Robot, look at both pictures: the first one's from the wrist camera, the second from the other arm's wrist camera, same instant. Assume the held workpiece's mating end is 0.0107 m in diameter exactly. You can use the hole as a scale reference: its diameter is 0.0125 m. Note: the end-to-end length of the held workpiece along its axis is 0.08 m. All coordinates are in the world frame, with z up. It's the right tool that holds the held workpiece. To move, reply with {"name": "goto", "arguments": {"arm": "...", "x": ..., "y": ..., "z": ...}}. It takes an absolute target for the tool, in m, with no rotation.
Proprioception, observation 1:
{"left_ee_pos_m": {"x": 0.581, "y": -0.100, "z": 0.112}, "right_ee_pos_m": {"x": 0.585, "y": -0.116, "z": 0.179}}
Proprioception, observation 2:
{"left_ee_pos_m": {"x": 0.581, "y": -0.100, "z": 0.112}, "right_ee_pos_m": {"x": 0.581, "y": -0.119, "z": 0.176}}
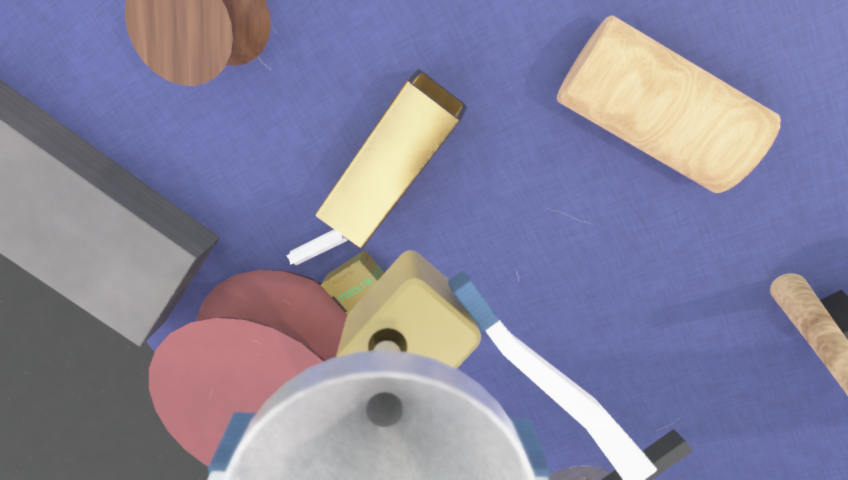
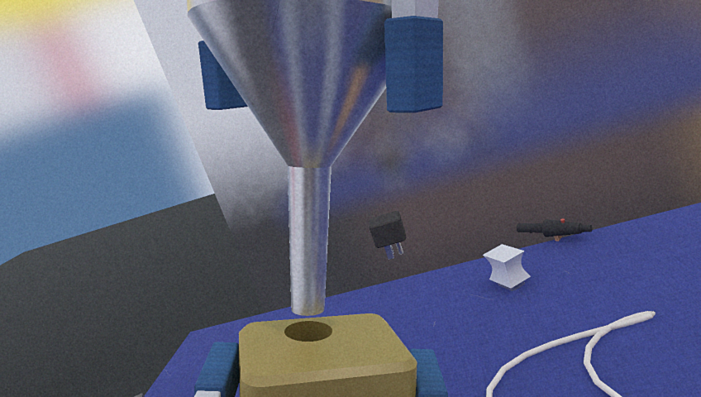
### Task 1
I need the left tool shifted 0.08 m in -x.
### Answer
{"name": "goto", "arguments": {"arm": "left", "x": 0.501, "y": -0.100, "z": 0.112}}
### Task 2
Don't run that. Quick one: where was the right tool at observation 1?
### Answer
{"x": 0.585, "y": -0.116, "z": 0.179}
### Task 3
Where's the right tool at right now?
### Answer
{"x": 0.581, "y": -0.119, "z": 0.176}
